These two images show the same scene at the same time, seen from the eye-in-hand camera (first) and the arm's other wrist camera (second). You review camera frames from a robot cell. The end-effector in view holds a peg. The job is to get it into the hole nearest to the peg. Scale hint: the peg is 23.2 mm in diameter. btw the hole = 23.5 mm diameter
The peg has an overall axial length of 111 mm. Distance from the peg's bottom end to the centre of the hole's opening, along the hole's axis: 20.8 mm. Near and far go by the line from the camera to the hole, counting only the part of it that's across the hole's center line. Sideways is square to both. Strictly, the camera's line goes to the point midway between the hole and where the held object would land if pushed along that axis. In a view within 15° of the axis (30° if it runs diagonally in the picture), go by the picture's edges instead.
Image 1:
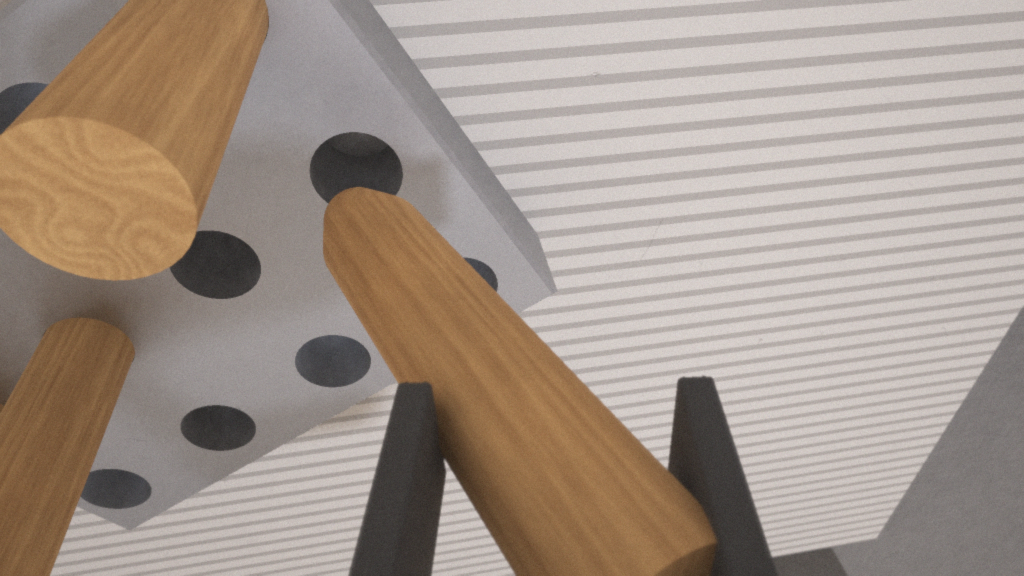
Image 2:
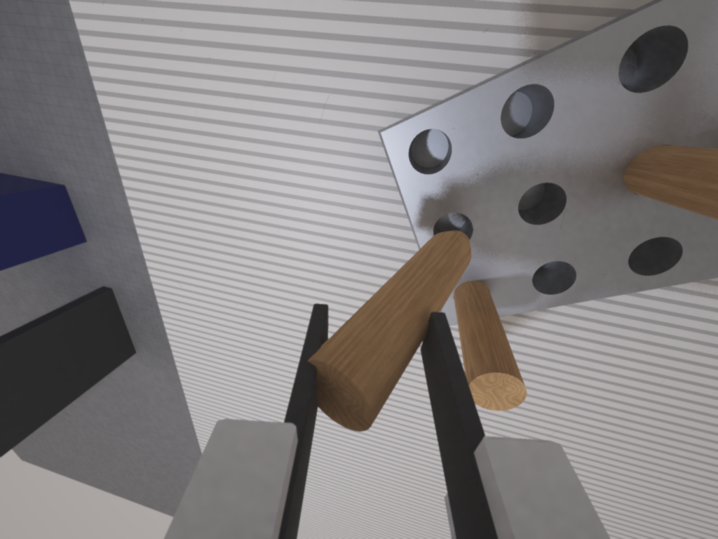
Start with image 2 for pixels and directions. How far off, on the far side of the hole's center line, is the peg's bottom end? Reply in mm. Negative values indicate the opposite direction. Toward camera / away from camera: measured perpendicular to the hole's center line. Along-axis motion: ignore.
0
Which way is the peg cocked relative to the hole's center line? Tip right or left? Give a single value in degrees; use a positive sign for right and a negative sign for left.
+20
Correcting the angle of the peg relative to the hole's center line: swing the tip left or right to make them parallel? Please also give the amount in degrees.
left, 20 deg
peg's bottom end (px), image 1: (356, 217)
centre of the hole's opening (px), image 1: (356, 174)
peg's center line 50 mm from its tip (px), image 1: (443, 330)
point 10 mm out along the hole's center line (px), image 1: (356, 194)
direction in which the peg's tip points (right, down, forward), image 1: [-0.49, -0.48, 0.73]
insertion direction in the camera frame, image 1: [-0.17, -0.62, 0.76]
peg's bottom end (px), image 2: (455, 243)
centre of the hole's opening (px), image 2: (452, 231)
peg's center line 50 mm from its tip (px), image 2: (421, 286)
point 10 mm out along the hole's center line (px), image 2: (454, 236)
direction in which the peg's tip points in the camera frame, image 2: [0.54, -0.43, 0.73]
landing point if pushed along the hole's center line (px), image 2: (452, 231)
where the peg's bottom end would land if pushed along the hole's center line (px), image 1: (357, 173)
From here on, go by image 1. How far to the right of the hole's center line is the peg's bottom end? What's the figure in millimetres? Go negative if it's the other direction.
0
